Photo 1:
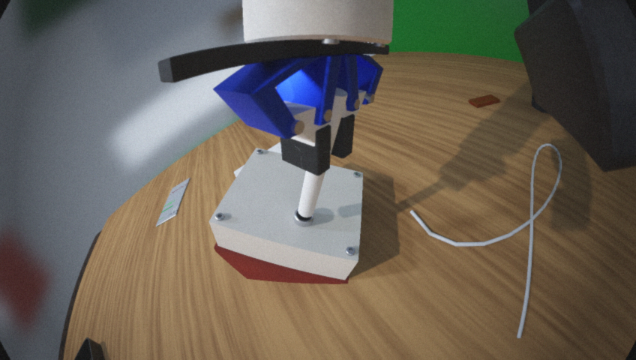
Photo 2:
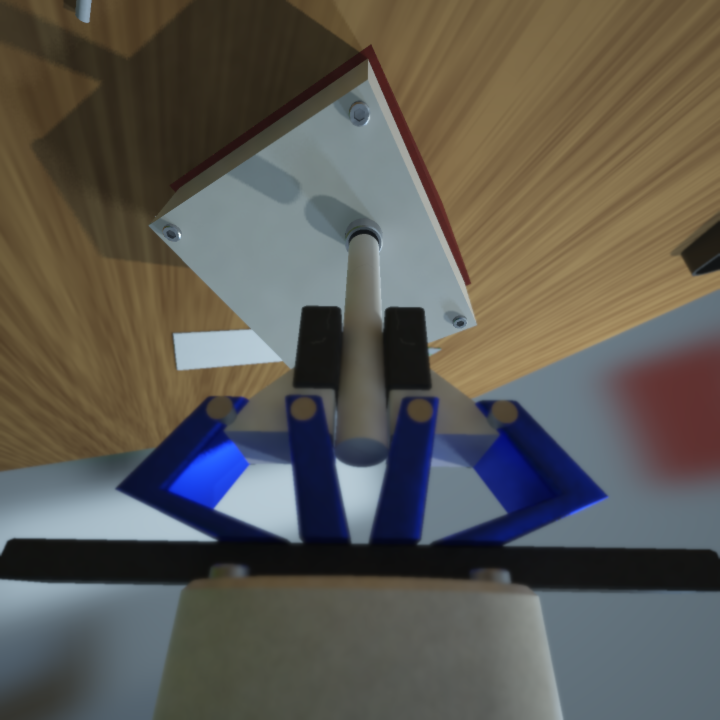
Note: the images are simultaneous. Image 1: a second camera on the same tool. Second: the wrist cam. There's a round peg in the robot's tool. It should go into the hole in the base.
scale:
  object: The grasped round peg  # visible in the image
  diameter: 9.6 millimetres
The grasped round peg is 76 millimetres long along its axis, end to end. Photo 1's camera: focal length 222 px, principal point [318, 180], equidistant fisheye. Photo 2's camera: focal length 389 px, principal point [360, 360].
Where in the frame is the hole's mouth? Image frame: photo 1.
[304, 214]
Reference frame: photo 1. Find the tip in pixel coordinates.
[306, 210]
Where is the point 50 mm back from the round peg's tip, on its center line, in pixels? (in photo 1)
[322, 143]
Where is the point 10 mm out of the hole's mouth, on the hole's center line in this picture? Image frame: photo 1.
[306, 203]
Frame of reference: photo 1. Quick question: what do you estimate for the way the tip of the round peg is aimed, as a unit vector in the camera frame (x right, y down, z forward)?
[-0.19, 0.70, 0.69]
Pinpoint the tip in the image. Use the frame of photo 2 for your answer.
[363, 248]
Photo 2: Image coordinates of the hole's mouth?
[363, 243]
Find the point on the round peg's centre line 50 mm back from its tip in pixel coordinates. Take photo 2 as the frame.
[362, 354]
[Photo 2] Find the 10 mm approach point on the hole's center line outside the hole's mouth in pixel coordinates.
[363, 260]
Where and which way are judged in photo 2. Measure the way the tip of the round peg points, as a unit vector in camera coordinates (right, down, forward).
[0.01, -0.69, 0.72]
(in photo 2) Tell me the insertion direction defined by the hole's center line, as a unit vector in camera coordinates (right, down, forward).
[0.01, -0.72, 0.70]
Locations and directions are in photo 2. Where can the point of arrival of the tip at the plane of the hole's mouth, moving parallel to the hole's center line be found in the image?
[363, 241]
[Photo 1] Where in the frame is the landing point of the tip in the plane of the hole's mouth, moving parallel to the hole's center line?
[305, 215]
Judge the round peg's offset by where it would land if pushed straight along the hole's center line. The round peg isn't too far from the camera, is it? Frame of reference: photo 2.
No, it isn't.
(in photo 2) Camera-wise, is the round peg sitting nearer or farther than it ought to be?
nearer
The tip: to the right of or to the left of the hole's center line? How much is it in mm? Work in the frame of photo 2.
Right, 0.1 mm
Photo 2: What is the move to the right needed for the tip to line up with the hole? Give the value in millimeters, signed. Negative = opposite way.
-0.1
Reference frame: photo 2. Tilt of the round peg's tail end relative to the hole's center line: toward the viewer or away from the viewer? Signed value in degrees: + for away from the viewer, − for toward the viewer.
-2
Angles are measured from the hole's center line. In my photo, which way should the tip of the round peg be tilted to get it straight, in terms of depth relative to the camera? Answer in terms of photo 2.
Toward the camera
